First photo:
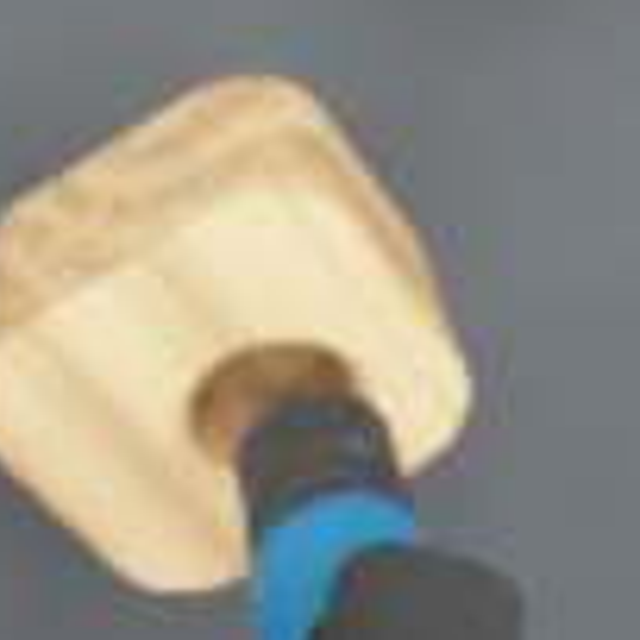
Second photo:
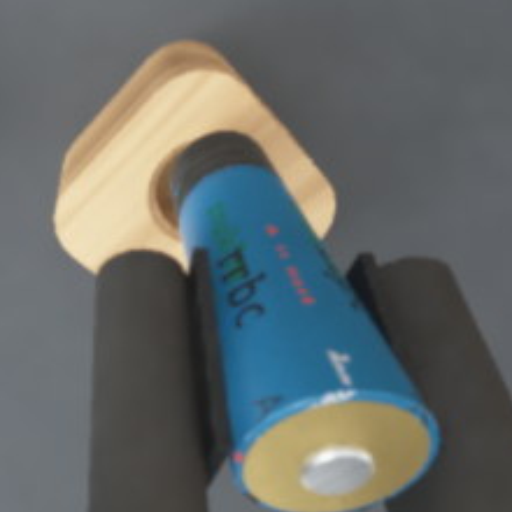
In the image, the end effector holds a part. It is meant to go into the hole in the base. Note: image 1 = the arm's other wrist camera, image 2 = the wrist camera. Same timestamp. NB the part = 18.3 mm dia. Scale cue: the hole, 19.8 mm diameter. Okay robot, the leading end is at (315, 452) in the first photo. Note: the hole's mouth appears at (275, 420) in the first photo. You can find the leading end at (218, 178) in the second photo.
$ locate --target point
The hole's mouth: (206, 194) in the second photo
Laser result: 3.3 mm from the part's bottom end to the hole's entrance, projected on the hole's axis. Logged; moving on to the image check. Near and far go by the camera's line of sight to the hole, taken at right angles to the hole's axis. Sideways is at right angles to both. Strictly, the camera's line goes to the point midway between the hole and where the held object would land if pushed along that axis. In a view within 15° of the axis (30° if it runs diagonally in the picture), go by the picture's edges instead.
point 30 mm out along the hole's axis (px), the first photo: (312, 632)
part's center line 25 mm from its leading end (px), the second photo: (245, 245)
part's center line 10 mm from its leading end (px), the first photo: (328, 516)
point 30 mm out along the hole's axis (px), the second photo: (234, 277)
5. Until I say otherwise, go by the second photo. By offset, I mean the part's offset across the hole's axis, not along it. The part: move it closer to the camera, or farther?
Farther
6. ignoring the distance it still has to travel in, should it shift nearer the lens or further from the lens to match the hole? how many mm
further from the lens, 3.7 mm
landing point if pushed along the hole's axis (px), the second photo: (215, 171)
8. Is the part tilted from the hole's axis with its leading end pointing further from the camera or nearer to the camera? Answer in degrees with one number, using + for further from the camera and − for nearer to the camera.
0
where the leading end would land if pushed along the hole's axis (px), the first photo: (310, 432)
